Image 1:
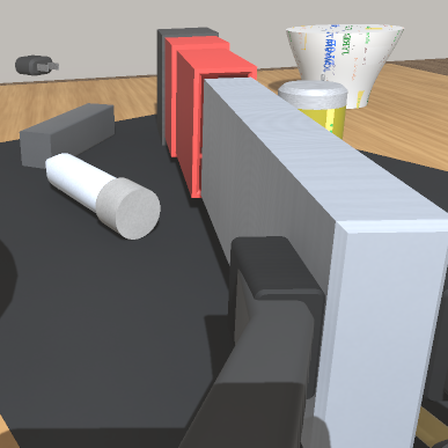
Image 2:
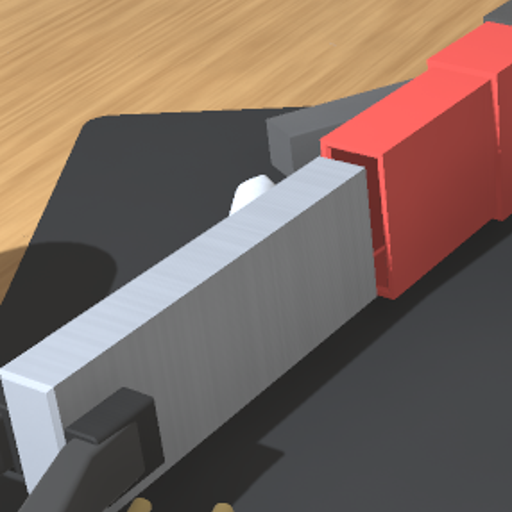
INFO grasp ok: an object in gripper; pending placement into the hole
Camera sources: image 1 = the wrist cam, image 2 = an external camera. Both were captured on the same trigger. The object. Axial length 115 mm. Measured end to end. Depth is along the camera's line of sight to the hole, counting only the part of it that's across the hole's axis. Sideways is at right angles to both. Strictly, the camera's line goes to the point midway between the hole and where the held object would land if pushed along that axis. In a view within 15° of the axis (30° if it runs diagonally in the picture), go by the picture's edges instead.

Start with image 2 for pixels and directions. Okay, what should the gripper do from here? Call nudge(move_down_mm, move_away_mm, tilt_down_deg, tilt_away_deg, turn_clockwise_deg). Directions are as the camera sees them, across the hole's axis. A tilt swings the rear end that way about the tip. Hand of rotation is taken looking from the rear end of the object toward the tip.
nudge(0.0, -0.1, 0, 0, 0)
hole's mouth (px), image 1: (223, 135)
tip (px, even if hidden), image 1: (224, 137)
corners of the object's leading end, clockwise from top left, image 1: (207, 81), (246, 80), (240, 189), (204, 190)
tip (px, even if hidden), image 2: (351, 225)
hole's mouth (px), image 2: (357, 220)
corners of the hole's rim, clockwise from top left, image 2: (328, 149), (375, 160), (386, 289), (341, 277)
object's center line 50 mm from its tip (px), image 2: (233, 313)
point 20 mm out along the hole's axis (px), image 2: (313, 253)
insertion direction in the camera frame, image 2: [0.44, -0.43, 0.79]
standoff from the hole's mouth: 3.0 mm
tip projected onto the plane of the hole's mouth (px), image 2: (357, 220)
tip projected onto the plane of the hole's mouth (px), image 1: (222, 135)
